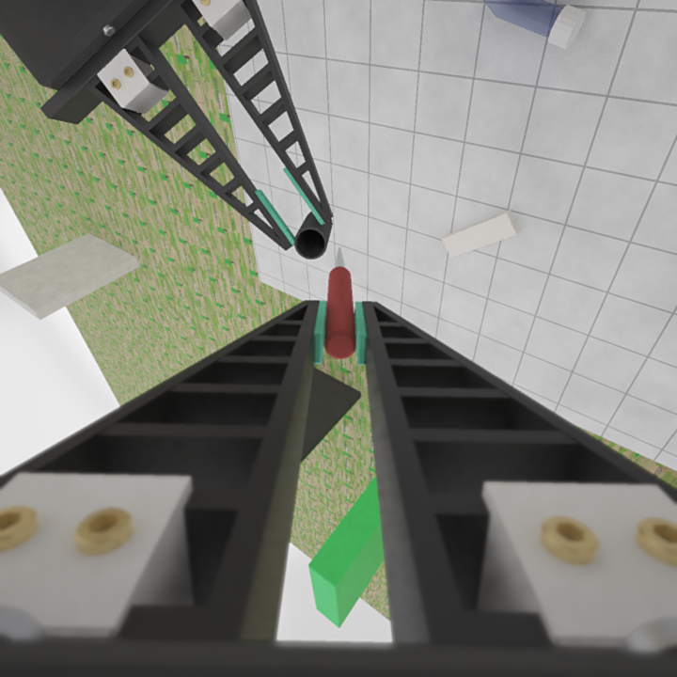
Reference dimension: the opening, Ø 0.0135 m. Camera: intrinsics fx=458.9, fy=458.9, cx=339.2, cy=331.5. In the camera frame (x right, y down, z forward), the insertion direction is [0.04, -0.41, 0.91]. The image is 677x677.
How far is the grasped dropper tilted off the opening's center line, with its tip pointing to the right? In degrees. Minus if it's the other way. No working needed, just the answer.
-2

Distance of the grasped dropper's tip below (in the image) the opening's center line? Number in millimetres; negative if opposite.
0

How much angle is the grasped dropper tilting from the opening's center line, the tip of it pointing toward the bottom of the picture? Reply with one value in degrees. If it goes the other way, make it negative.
0
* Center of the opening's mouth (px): (310, 243)
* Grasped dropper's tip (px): (339, 248)
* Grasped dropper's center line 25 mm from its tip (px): (339, 263)
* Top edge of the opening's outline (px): (310, 229)
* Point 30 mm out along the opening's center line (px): (303, 260)
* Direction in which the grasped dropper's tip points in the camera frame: [0.00, -0.41, 0.91]

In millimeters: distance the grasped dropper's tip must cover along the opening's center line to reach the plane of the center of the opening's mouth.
Can't tell exactly when looking along the axis: probably 0 to 16 mm. A look from the side would help.
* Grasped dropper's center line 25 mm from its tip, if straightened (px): (337, 263)
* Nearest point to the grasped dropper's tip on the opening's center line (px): (309, 247)
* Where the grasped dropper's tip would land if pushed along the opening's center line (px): (340, 244)
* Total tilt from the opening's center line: 2 degrees
